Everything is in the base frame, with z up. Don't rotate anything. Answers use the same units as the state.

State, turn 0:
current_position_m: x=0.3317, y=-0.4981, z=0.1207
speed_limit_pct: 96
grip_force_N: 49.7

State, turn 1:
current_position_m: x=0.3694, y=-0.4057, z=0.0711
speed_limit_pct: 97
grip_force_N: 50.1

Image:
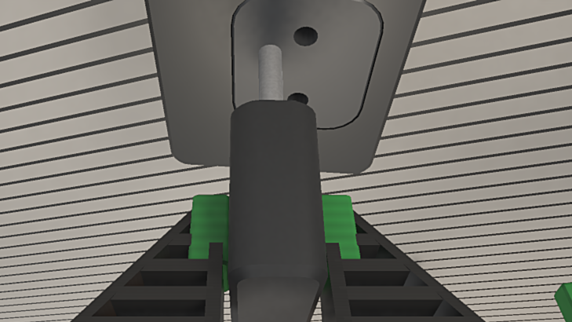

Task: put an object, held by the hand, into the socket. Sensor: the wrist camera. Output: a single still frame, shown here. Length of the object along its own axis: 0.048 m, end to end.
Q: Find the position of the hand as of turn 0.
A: x=0.3317, y=-0.4981, z=0.1207

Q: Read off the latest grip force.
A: 50.1 N

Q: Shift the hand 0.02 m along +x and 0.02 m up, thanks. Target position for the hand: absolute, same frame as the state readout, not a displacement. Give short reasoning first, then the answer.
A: Now at x=0.3694, y=-0.4057, z=0.0711
Move by x=0.0200, y=0.0000, z=0.0200
x: 0.3694 + 0.0200 = 0.3894
y: -0.4057 + 0.0000 = -0.4057
z: 0.0711 + 0.0200 = 0.0911
=> x=0.3894, y=-0.4057, z=0.0911
